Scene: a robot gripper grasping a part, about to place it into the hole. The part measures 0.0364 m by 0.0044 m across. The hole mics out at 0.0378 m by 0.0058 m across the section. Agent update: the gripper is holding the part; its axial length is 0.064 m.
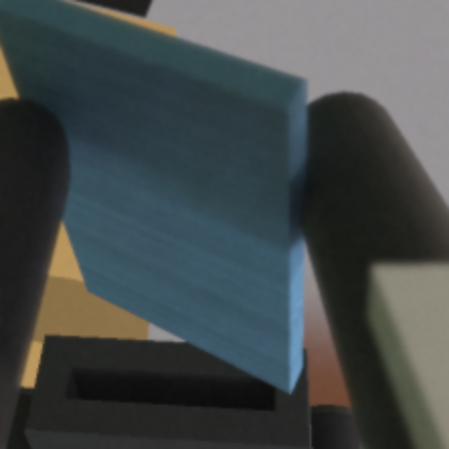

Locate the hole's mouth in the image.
(170, 388)

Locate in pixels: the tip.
(189, 328)

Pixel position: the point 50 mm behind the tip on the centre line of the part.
(151, 127)

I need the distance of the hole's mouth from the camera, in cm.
15.7 cm

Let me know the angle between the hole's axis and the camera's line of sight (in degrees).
23 degrees

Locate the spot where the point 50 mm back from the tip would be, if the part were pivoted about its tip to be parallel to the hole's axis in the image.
(176, 122)

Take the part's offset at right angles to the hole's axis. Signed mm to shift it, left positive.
4 mm

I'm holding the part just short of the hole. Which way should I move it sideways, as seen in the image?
Left.

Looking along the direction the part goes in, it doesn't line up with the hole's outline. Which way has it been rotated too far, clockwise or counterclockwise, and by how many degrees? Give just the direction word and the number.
clockwise 25

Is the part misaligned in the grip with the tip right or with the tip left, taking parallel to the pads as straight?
Right

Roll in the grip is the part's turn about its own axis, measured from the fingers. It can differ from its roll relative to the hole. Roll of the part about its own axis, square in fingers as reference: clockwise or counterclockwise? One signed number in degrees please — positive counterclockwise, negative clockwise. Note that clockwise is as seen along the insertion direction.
-30

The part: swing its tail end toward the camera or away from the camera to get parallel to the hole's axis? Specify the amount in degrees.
0 degrees

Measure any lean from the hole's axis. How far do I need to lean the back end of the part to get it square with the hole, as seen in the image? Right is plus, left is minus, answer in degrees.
3°
